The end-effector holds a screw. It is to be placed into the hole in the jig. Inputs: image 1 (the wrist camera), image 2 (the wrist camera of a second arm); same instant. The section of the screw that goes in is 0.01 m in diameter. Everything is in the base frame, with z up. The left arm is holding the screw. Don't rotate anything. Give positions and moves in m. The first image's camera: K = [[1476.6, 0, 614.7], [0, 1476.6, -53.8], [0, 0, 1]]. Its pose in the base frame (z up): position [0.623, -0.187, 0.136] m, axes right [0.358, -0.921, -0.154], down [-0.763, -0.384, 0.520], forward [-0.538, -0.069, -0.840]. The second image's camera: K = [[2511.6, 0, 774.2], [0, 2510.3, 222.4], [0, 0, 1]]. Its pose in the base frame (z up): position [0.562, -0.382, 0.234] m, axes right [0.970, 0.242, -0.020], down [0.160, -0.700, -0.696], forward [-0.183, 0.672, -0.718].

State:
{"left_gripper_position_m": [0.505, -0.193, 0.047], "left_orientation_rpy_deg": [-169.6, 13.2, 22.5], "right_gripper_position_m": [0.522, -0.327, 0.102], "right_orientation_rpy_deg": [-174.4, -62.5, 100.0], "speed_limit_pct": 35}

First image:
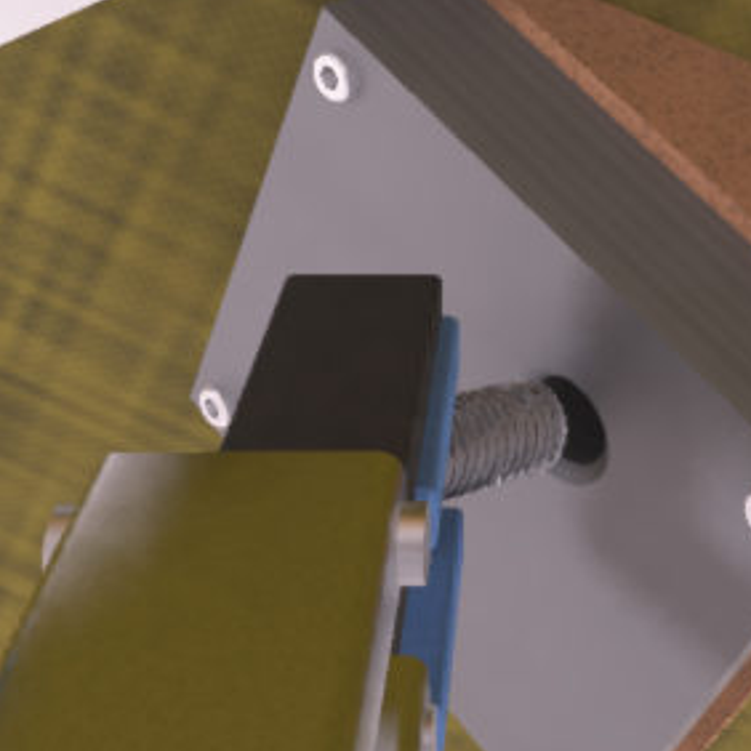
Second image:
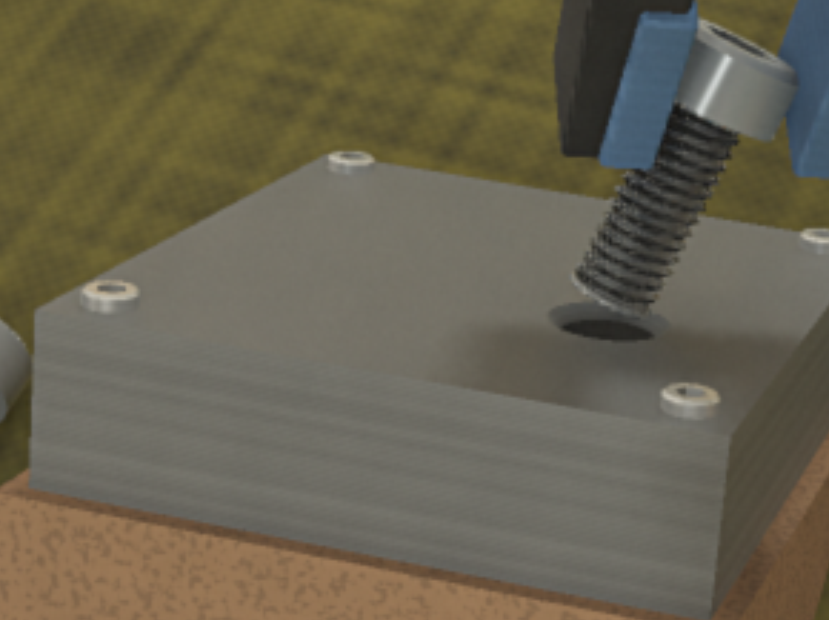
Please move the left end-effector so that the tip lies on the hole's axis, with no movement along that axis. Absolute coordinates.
[0.506, -0.195, 0.048]
